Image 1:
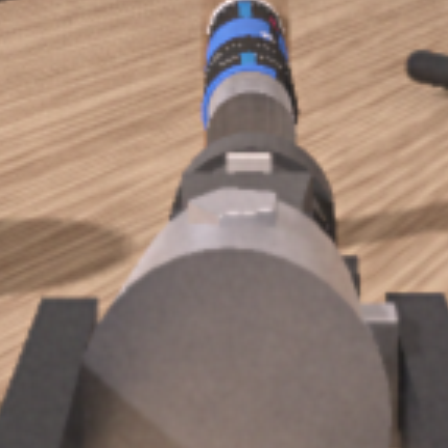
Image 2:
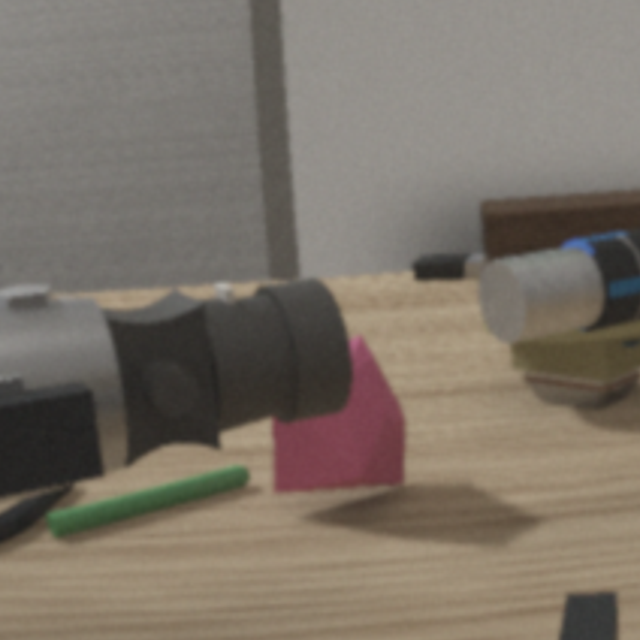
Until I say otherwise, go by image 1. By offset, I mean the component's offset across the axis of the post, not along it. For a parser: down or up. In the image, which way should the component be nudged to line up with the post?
up
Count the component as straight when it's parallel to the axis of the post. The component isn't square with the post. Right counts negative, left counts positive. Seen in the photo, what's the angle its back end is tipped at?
3°
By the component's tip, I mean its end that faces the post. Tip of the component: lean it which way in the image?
Left
